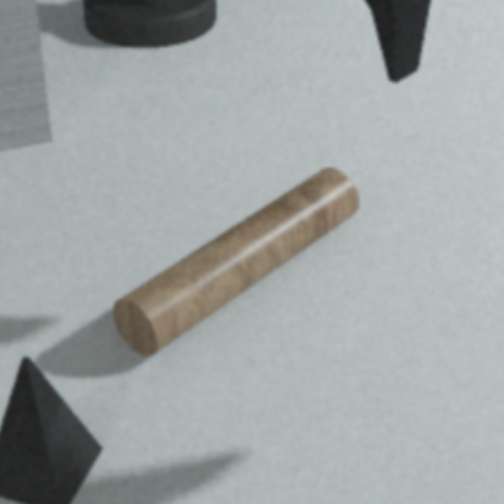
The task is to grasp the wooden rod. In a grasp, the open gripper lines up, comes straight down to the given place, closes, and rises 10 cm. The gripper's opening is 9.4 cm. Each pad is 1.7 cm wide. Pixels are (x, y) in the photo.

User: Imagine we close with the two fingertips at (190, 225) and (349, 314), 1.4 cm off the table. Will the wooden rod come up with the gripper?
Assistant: Yes.
